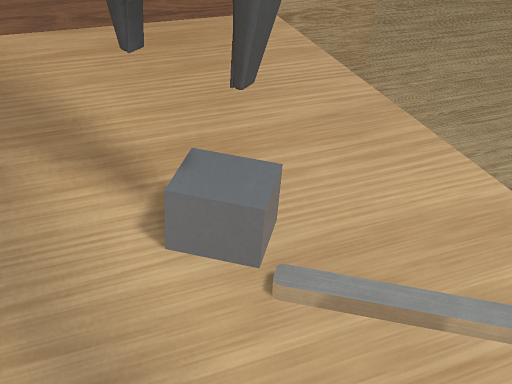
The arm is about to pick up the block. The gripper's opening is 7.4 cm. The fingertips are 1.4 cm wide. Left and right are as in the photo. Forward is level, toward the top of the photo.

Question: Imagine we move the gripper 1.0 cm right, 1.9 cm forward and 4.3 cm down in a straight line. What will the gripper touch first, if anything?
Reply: Nothing
